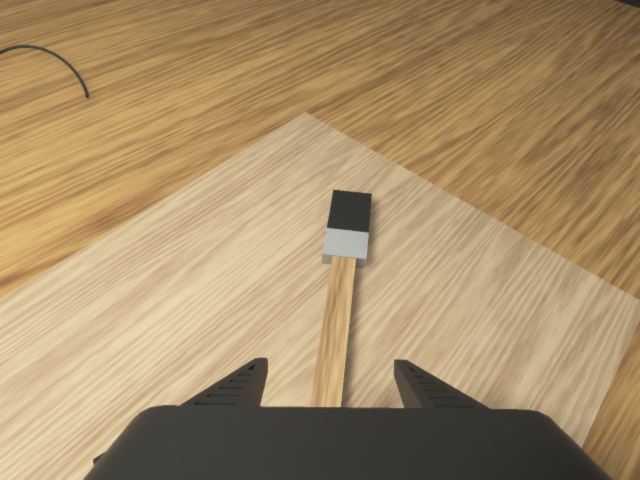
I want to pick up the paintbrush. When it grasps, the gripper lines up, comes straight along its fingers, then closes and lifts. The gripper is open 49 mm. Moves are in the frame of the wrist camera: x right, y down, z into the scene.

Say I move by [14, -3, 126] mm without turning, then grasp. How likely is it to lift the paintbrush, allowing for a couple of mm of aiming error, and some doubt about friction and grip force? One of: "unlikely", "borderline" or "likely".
likely

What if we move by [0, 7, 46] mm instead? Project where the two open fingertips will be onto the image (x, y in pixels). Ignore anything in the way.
[280, 349] and [376, 350]

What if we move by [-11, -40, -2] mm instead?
[237, 261] and [365, 263]
